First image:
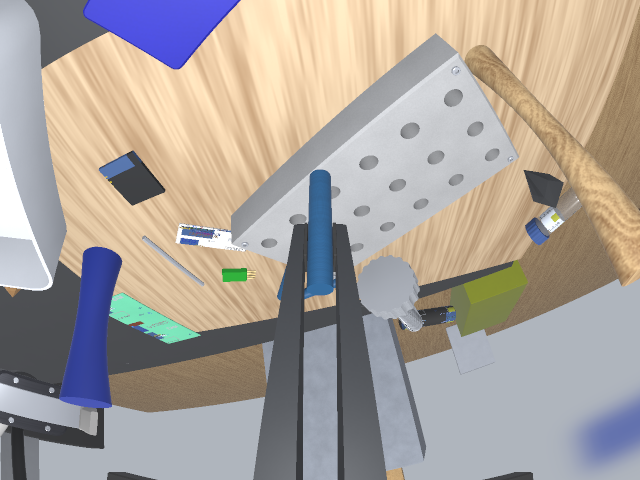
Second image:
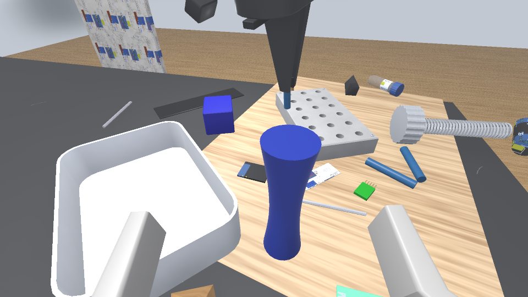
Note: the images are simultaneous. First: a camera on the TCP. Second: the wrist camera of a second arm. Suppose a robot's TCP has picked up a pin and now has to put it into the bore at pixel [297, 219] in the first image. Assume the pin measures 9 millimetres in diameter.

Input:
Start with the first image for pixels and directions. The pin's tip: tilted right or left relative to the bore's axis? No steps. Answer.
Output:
right
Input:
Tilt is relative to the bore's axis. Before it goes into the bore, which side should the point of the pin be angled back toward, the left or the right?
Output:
It should be angled back toward the left.
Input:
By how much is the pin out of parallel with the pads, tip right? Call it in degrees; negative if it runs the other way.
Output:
0
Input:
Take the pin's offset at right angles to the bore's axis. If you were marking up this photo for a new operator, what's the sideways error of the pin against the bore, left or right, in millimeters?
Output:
Right, 14 mm
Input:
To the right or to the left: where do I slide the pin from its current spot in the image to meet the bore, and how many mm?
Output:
To the left, 14 mm
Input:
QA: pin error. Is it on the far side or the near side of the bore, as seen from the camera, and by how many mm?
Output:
Near side, 40 mm
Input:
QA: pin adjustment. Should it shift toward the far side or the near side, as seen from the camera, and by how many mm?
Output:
Far side, 40 mm
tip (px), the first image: [320, 177]
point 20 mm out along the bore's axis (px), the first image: [303, 250]
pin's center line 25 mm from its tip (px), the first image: [320, 223]
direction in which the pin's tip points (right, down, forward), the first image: [0.00, -0.83, 0.56]
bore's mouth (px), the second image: [312, 127]
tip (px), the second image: [287, 107]
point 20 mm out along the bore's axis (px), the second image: [314, 113]
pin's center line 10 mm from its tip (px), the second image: [287, 100]
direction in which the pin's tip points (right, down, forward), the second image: [0.09, 0.69, 0.72]
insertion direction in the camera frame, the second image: [0.00, 0.79, 0.61]
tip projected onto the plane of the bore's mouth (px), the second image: [286, 115]
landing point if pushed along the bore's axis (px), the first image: [315, 158]
